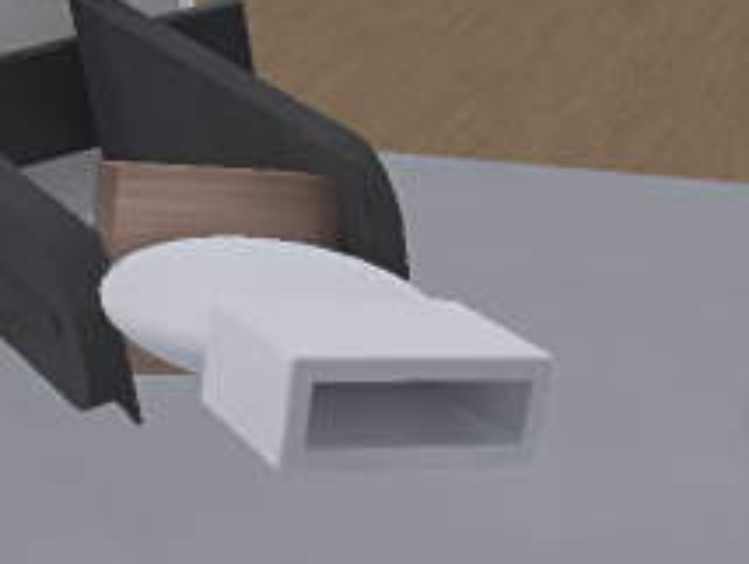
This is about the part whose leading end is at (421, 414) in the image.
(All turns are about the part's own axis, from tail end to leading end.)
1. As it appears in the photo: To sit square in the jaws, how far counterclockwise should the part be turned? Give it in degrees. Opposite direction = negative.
17
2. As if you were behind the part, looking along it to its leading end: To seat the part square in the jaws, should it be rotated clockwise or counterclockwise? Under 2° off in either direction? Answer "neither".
Clockwise
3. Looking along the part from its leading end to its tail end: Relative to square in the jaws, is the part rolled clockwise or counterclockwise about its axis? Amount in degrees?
Clockwise, 17°
